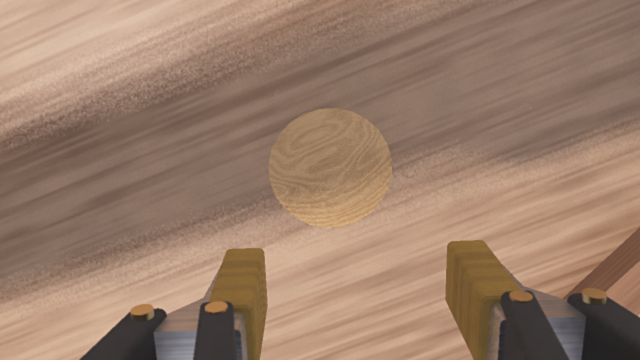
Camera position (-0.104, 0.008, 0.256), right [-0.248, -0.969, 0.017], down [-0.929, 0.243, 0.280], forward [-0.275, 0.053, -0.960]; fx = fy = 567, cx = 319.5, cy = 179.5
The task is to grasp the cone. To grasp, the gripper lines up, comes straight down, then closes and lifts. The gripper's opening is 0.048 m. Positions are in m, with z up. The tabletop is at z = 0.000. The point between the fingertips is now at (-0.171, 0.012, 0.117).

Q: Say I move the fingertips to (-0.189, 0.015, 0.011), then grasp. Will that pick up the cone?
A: No

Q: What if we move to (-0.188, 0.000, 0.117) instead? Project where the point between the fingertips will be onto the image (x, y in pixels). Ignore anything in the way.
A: (414, 317)

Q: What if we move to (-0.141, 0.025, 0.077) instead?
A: (285, 147)

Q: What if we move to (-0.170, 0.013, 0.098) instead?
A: (348, 243)

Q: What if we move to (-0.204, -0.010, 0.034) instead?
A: (410, 245)

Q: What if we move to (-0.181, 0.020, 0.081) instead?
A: (332, 257)

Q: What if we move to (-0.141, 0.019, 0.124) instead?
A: (301, 182)
